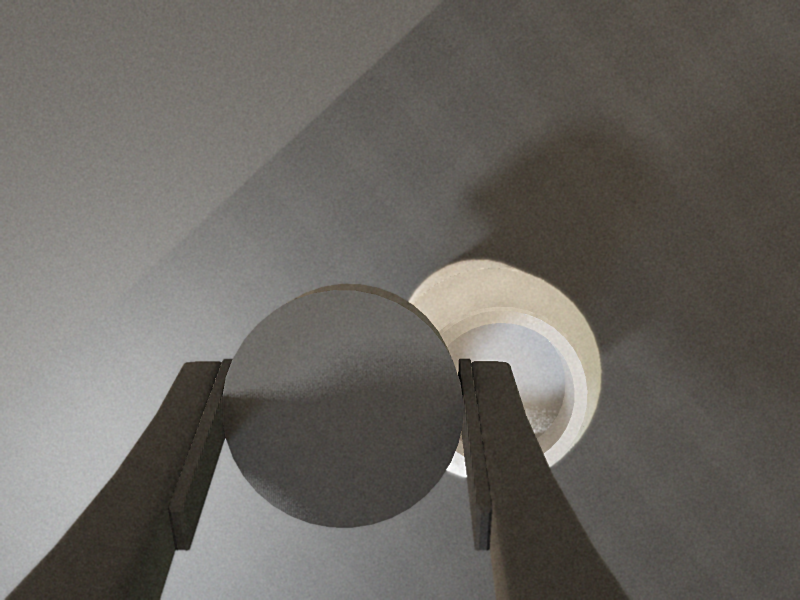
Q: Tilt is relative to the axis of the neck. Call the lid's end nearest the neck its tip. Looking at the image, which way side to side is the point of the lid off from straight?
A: Left

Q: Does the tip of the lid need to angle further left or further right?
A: Further right

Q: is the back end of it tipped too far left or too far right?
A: right

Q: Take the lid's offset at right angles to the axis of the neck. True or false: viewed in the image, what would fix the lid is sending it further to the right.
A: True

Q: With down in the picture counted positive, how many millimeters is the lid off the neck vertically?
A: -2.1 mm

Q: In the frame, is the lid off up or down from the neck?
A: up
